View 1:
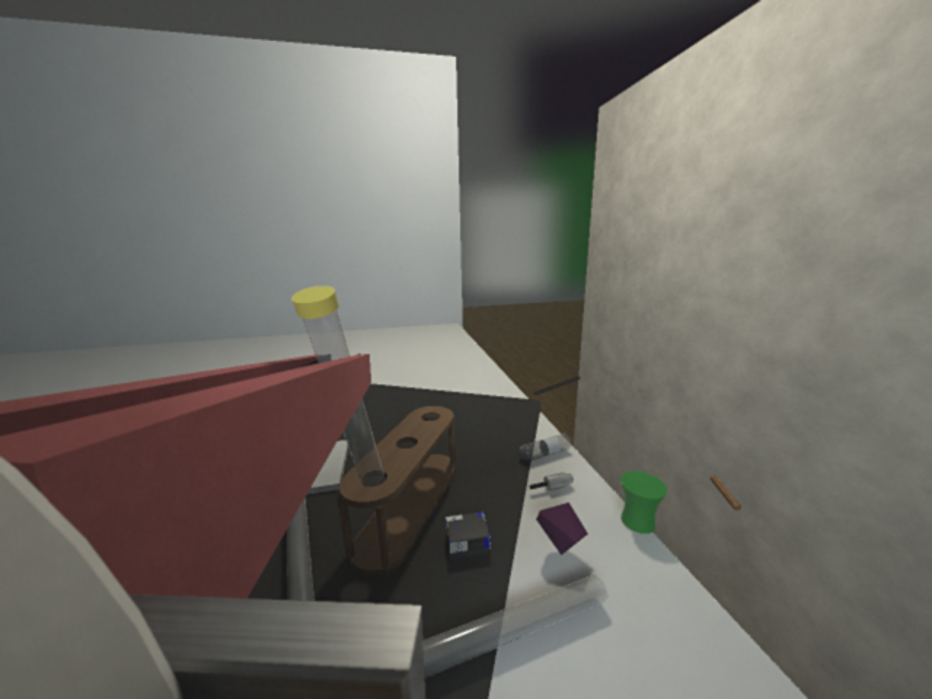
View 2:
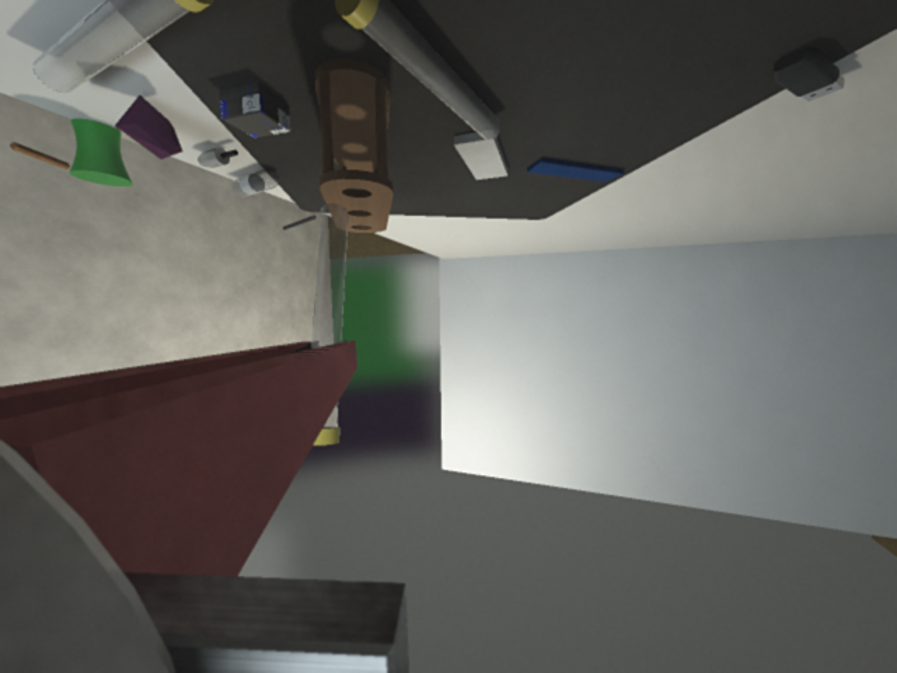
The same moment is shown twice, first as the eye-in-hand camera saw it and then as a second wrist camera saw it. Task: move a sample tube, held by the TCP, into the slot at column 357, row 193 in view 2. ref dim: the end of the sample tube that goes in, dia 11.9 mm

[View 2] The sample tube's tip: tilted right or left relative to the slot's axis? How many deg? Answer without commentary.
right, 5 degrees

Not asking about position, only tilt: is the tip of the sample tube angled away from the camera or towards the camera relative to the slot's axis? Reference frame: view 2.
away

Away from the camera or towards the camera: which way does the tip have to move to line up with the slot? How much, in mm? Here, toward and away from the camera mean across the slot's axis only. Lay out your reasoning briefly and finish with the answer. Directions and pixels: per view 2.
View 2: tip at [335, 210], slot at [357, 193]
View 1: tip at [372, 477], slot at [374, 478]
Let g be the gap along the axis, d the offset away from view 2's camera, and s the offset to the right in view 2
s ≈ -10.5 mm
In view 2 it looks 7.8 mm out along the axis: 0.95 g + 0.3 d + 0.01 s = 7.8
In view 1 it looks -0.9 mm across the axis (right is positive): 0.65 d - 0.76 s = -0.9
Solving: g = 12.6 mm, d = -13.7 mm
=> away, 13.7 mm

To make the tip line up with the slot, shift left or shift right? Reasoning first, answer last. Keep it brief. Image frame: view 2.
Tip at [335, 210], slot at [357, 193]
Gap along the axis ≈ 12.5 mm
Pushed straight in, it lands at [333, 181]
Its miss has a component of 22.9 px left
Scale that way ≈ 2.19 px/mm
Offset = 22.9 / 2.19 = 10.5 mm
=> right
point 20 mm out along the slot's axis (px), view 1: [370, 447]
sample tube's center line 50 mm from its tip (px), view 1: [349, 405]
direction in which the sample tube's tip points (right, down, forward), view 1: [0.05, 0.83, 0.55]
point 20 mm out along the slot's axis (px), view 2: [358, 234]
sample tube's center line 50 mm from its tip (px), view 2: [328, 315]
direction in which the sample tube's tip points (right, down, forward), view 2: [-0.01, -0.98, 0.20]
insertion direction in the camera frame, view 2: [-0.01, -1.00, -0.10]
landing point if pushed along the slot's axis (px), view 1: [374, 498]

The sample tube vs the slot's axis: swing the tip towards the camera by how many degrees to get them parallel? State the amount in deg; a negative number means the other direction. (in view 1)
16

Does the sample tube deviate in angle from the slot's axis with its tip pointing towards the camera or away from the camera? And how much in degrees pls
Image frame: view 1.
away, 16 degrees
